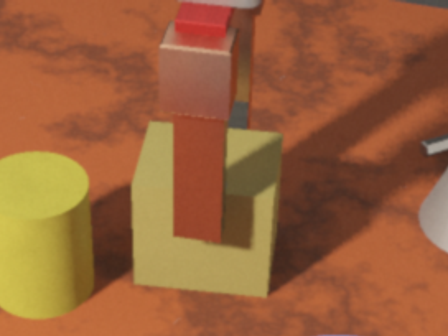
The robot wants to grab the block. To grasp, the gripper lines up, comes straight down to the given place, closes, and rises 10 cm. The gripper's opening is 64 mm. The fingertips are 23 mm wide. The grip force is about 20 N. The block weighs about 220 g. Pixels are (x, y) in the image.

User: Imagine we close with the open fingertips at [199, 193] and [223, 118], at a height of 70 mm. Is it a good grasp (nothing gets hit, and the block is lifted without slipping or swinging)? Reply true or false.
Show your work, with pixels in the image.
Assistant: Way in: clear.
Between the pads: nothing. They close 5 mm short of it.
Answer: false
